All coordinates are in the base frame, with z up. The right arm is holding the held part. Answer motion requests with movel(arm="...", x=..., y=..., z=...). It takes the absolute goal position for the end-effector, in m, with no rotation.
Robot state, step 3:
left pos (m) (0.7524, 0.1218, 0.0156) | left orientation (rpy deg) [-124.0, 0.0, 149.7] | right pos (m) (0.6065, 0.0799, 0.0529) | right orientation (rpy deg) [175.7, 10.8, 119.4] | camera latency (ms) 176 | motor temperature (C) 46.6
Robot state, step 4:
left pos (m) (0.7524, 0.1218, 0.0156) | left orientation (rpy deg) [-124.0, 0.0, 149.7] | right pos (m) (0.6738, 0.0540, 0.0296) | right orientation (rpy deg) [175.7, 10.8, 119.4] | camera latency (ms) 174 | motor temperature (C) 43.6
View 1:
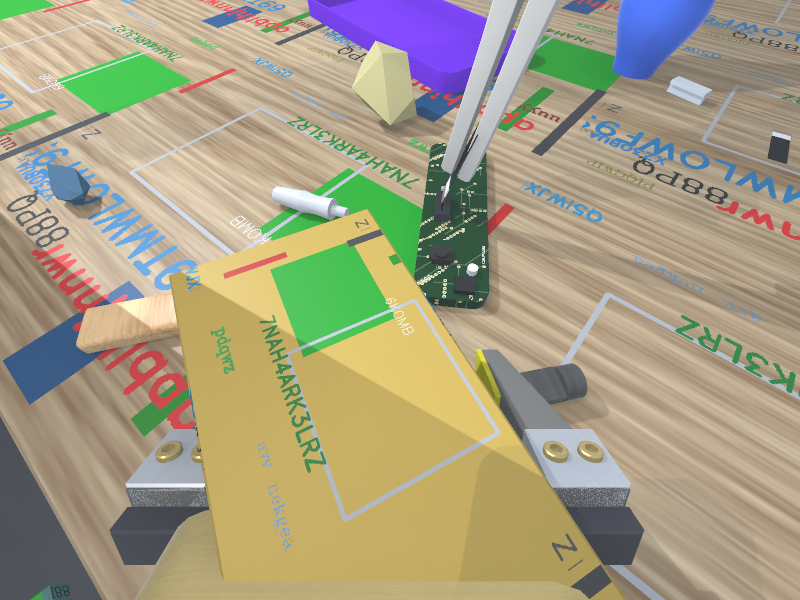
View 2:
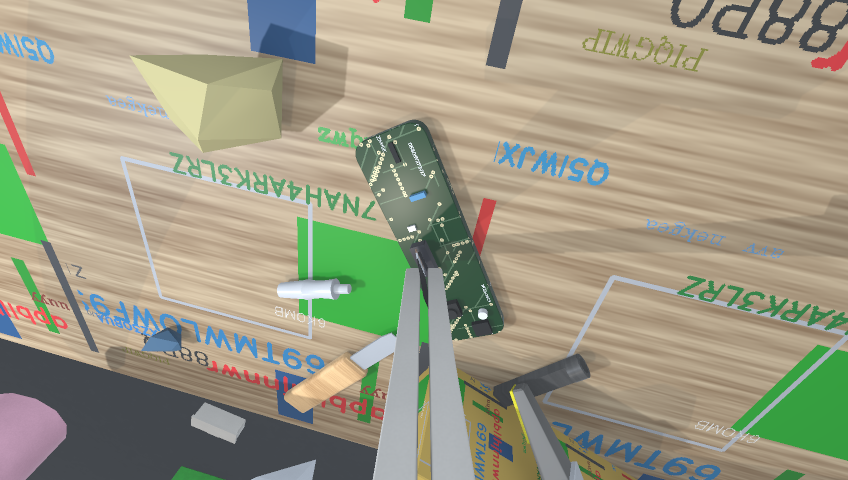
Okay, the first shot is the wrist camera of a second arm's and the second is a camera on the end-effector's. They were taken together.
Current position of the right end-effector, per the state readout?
(0.6738, 0.0540, 0.0296)
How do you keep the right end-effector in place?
movel(arm="right", x=0.6738, y=0.0540, z=0.0296)
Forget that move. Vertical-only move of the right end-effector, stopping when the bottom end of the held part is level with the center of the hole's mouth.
movel(arm="right", x=0.6738, y=0.0540, z=0.0277)
